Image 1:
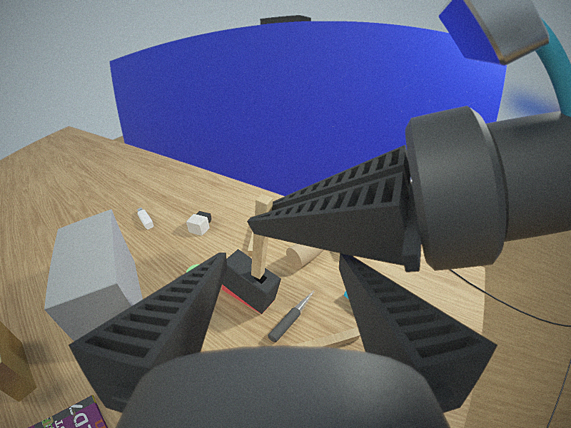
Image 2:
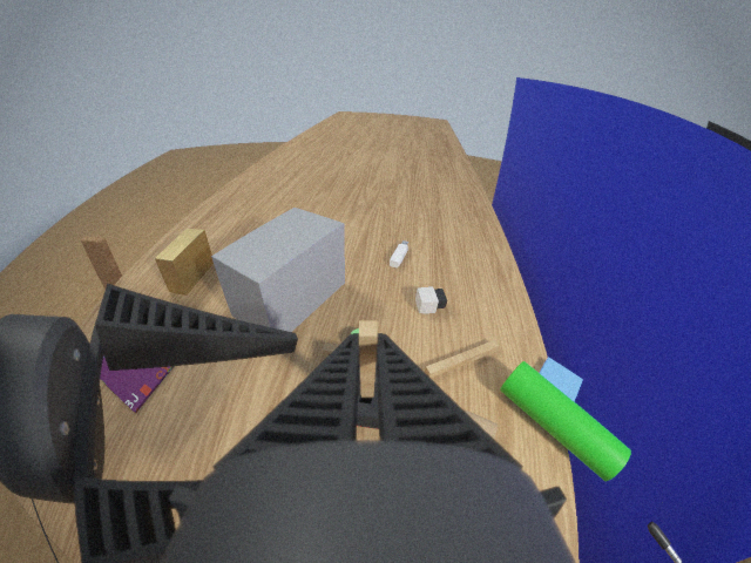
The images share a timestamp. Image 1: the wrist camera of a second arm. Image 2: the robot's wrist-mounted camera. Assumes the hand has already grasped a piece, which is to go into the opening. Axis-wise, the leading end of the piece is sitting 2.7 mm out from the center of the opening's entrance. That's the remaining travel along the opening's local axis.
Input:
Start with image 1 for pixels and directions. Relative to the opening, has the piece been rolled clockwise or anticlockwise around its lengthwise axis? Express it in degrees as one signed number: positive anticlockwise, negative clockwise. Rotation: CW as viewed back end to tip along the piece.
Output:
9

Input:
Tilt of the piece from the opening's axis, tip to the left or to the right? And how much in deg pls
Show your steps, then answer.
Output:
Tip at (257, 273)
50 mm back along its center line: (261, 233)
If it were straight, that would be at (264, 234)
The difference has a component of 3.5 px to the left
At about 1.38 px/mm, that's 3.5 / 1.38 = 2.5 mm
Its back end leans asin(2.5 / 50) = 3° that way, so its tip points to the right
Answer: 3° right

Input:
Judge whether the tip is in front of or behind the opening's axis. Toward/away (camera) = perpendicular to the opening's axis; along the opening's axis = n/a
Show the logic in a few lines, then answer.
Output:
Image 1: tip at (257, 273), opening at (260, 278)
Image 2: tip at (367, 391), opening at (365, 397)
Let g be the gap along the axis, d the offset away from image 1's camera, and s the offset to the right in image 1
s ≈ -3.0 mm
In image 1 it looks 3.3 mm out along the axis: 0.56 g + 0.83 d + 0.01 s = 3.3
In image 2 it looks 1.1 mm across the axis (right is positive): 0.95 d + 0.32 s = 1.1
Solving: g = 2.7 mm, d = 2.2 mm
Answer: Behind

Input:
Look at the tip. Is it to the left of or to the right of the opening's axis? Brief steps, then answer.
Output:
Tip at (257, 273), opening at (260, 278)
Gap along the axis ≈ 2.7 mm
Pushed straight in, it lands at (257, 275)
Its miss has a component of 3.5 px to the left
Scale that way ≈ 1.15 px/mm
Offset = 3.5 / 1.15 = 3.0 mm
Answer: Left

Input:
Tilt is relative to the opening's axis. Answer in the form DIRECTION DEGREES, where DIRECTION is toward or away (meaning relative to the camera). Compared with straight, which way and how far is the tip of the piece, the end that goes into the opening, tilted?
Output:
toward 2

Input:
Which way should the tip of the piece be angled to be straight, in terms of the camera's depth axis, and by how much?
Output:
Away from the camera, 2°
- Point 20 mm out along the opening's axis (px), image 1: (263, 264)
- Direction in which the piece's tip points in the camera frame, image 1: [-0.12, 0.77, 0.63]
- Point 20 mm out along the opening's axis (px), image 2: (365, 388)
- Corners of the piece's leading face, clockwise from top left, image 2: (361, 385), (373, 385), (373, 397), (361, 397)
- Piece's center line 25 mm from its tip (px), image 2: (367, 377)
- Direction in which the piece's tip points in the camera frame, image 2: [-0.01, 0.66, 0.75]
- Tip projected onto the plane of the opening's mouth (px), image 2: (367, 392)
